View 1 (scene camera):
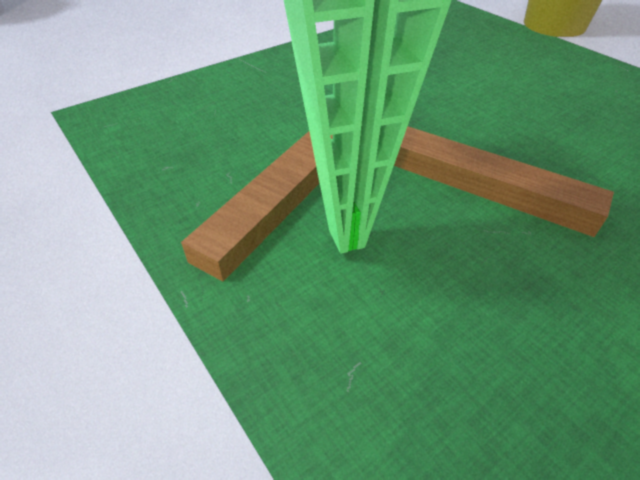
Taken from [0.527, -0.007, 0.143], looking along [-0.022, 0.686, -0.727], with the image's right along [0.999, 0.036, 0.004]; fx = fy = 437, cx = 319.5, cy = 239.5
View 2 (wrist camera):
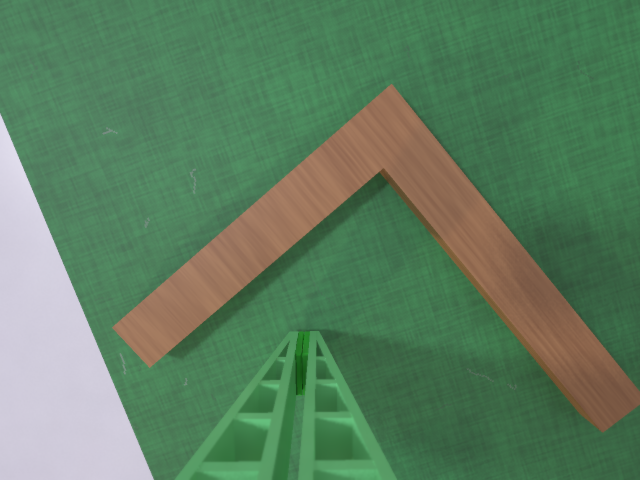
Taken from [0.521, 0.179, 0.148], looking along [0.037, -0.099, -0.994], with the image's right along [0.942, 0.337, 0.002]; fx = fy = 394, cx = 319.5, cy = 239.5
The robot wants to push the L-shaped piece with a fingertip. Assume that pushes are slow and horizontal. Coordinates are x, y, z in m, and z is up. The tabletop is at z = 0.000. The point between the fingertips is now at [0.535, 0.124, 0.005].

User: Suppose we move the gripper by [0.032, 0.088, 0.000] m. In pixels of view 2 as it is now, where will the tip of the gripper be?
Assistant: [470, 156]

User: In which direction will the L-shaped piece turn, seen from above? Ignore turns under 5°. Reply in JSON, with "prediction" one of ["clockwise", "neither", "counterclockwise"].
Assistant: {"prediction": "neither"}

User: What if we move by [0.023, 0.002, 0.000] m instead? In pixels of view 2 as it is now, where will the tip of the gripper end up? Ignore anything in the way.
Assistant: [362, 363]
